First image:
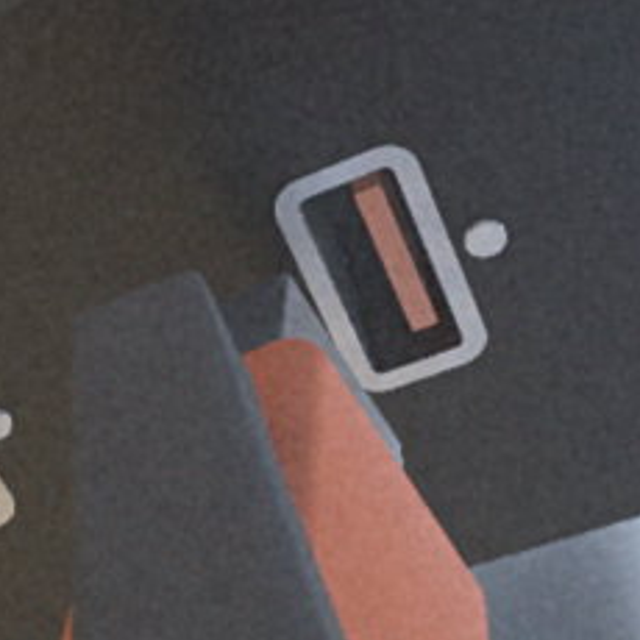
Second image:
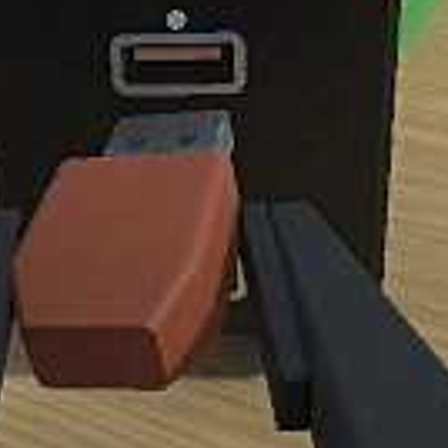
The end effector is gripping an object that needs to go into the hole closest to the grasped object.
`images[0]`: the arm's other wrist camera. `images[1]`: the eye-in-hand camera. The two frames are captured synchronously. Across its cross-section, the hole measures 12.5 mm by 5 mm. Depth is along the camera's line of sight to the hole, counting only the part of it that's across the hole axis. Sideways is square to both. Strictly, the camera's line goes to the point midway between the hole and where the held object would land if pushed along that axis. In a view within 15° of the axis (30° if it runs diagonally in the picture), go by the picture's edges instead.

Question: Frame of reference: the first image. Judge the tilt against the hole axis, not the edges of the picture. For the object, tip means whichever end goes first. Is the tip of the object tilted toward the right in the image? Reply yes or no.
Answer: yes
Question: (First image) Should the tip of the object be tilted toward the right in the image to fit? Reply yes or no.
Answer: no
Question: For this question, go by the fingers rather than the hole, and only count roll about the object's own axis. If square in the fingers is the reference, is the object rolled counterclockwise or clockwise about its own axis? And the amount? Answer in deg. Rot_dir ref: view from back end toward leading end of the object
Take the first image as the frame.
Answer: 12 degrees counterclockwise
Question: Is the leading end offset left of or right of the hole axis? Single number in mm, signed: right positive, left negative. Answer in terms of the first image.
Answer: -5
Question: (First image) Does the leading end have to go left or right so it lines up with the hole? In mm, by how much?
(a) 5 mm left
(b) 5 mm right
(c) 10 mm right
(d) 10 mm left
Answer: b
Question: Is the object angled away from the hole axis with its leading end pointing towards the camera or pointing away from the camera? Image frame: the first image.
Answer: away
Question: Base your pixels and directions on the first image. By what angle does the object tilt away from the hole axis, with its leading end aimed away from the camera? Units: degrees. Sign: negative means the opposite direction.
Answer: +8
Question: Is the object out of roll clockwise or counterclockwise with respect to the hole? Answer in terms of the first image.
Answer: counterclockwise
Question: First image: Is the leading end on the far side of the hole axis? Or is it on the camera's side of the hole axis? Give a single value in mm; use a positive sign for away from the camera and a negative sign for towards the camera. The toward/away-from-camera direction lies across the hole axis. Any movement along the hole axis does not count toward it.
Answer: +1
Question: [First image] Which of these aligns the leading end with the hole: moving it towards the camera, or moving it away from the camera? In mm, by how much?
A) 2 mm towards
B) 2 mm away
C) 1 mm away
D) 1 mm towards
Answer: D
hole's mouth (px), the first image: [382, 274]
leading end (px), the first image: [305, 377]
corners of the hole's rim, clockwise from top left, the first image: [294, 202], [391, 162], [466, 344], [374, 376]
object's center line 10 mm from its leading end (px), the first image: [299, 487]
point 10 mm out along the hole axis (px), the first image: [413, 387]
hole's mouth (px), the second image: [177, 64]
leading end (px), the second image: [176, 129]
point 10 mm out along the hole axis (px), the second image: [173, 103]
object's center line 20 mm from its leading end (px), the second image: [133, 248]
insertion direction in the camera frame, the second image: [0.08, -0.44, 0.89]
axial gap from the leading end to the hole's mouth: 6 mm
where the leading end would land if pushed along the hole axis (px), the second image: [179, 104]
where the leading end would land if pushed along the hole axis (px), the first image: [292, 308]
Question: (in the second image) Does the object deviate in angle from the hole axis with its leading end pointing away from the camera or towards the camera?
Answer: towards
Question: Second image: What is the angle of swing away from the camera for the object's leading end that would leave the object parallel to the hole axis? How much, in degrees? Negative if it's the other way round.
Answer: +7
